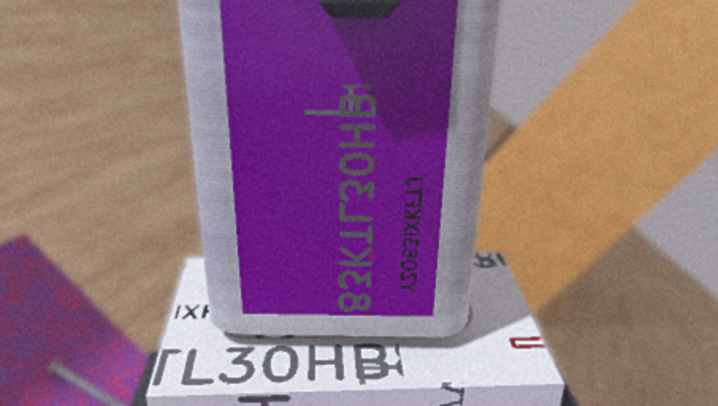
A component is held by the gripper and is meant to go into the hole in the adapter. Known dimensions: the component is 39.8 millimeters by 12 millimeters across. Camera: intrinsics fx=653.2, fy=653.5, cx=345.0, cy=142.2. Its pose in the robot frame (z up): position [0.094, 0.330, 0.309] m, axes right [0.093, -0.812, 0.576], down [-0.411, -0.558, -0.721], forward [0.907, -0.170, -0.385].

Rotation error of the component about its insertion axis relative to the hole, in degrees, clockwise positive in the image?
+4

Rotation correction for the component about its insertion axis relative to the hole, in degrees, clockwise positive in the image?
-4

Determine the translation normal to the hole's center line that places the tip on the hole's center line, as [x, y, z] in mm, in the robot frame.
[4.2, -0.6, 0.4]

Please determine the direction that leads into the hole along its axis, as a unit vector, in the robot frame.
[0.00, -0.57, -0.82]

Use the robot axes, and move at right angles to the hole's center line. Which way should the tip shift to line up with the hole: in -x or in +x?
+x

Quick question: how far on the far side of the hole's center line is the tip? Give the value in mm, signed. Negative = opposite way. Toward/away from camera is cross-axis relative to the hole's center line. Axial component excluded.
-4
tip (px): [338, 315]
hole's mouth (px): [345, 308]
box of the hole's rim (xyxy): [218, 280, 471, 338]
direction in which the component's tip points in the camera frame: [-0.01, 0.91, 0.42]
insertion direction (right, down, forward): [-0.01, 0.91, 0.41]
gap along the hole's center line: 2 mm
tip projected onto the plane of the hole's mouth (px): [338, 324]
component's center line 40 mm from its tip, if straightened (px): [340, 72]
